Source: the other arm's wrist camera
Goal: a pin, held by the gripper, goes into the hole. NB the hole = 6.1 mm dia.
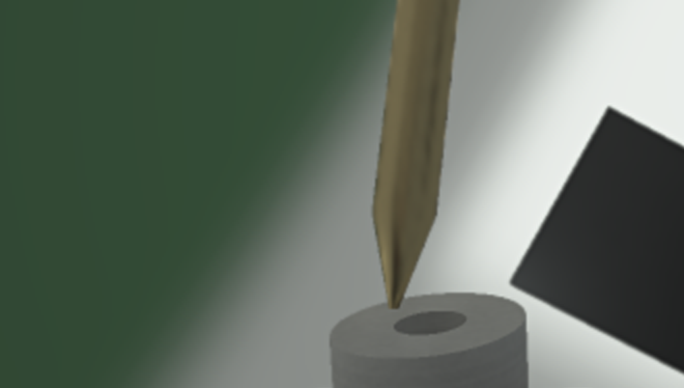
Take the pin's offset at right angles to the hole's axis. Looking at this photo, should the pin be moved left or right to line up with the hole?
It should be moved right.
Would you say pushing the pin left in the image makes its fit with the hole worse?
Yes
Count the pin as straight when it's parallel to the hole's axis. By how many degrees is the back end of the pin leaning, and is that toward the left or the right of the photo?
9°, toward the right.
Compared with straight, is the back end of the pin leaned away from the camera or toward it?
Away from the camera
